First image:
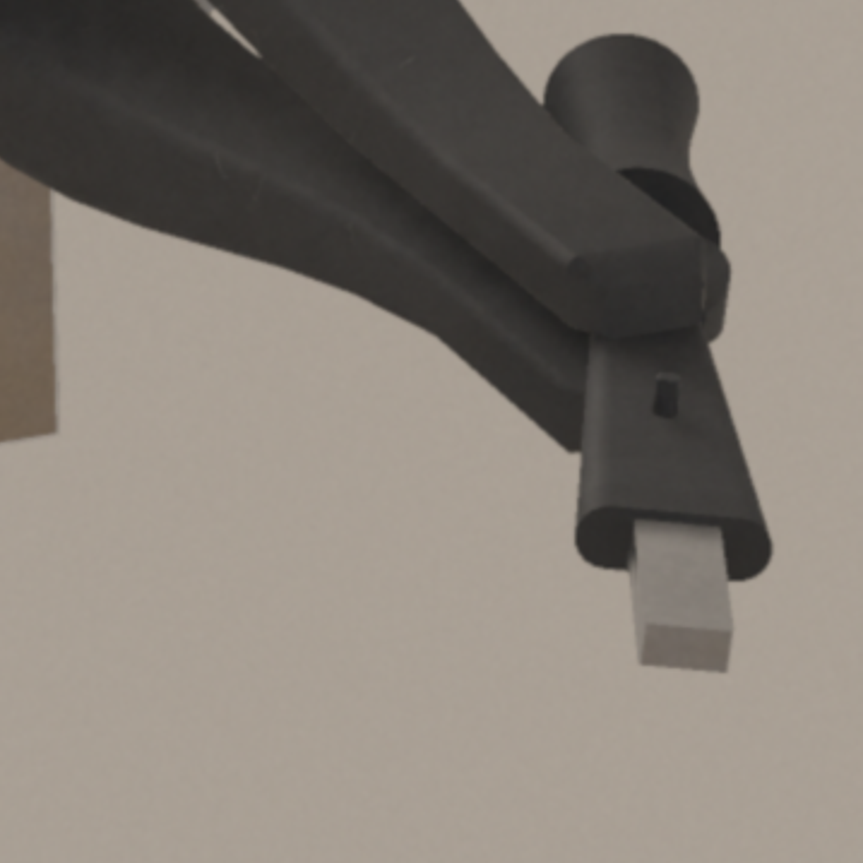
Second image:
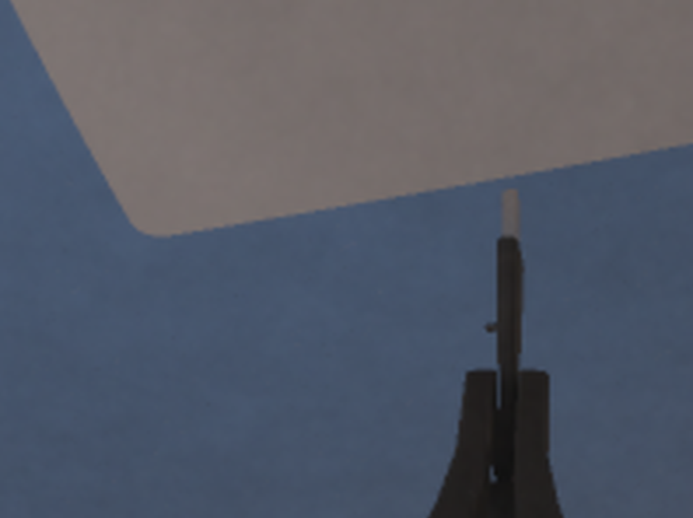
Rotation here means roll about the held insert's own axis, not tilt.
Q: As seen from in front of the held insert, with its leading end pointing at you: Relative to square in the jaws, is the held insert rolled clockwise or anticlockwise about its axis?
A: Clockwise

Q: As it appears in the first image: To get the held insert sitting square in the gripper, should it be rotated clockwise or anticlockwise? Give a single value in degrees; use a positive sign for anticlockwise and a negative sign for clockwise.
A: 5.8

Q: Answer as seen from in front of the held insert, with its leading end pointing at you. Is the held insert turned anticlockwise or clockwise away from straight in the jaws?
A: Clockwise
